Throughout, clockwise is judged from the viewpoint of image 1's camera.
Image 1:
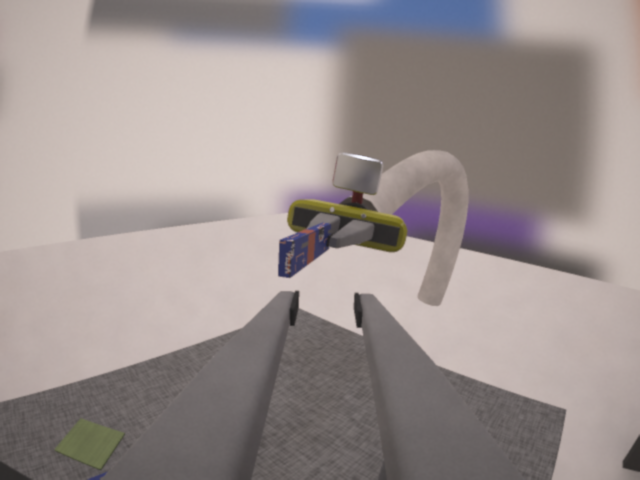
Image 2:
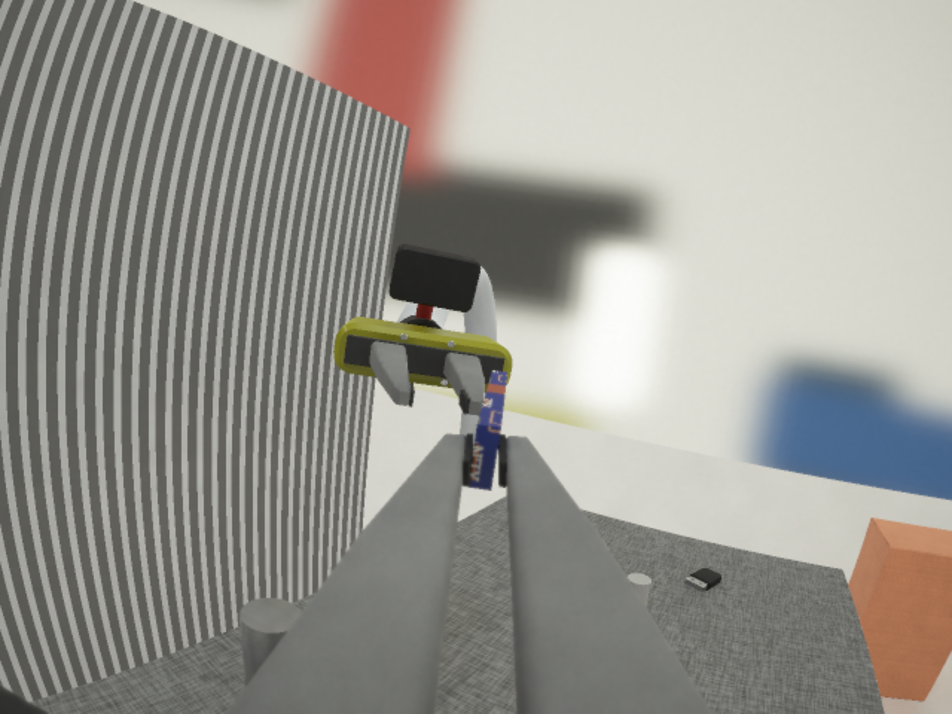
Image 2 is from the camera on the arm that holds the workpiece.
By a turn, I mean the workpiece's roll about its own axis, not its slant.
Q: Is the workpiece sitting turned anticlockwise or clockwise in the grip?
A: anticlockwise
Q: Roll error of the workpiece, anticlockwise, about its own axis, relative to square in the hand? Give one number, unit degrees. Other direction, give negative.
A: +6
